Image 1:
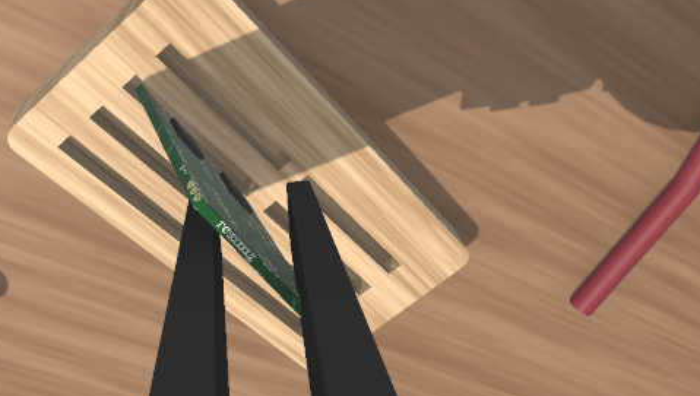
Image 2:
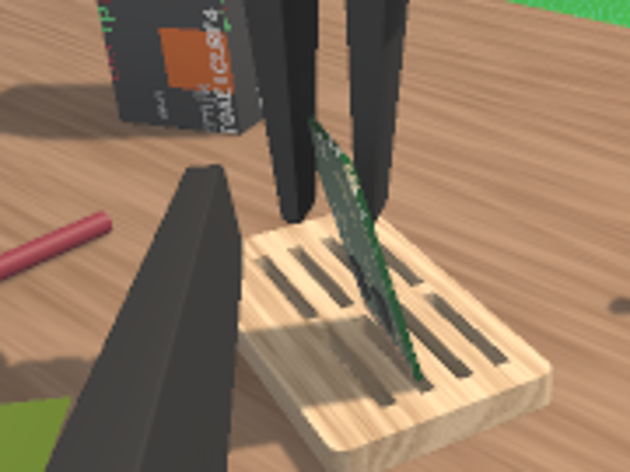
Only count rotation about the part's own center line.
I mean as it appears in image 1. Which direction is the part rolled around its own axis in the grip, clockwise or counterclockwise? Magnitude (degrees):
Counterclockwise, 33 degrees
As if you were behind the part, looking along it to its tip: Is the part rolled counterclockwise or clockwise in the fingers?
Counterclockwise
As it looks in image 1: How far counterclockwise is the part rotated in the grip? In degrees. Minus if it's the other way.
33
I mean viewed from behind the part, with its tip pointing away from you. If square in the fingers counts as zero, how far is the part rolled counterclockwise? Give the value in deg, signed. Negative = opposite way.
33
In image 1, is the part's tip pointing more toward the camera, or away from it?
Away
